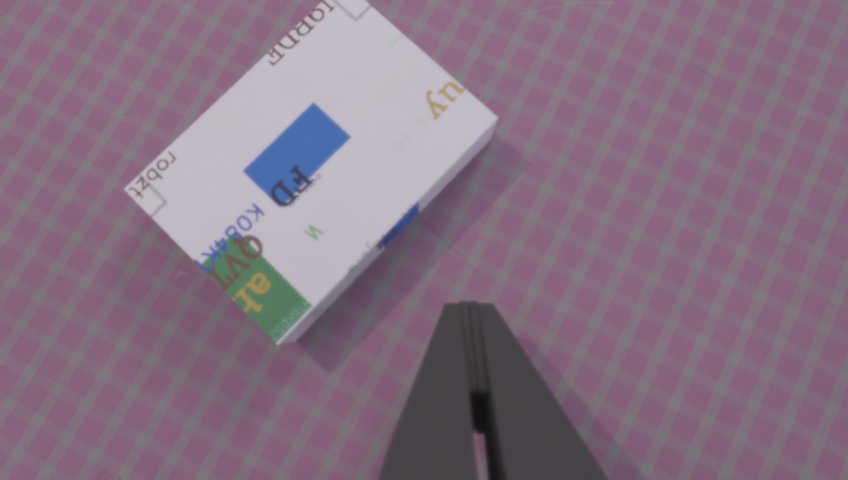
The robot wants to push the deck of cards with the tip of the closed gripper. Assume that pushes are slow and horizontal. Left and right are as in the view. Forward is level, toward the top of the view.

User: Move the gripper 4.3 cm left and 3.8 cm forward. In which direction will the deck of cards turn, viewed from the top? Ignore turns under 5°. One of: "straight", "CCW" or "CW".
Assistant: CW

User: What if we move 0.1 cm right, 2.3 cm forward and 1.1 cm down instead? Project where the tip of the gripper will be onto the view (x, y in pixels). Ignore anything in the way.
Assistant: (467, 240)
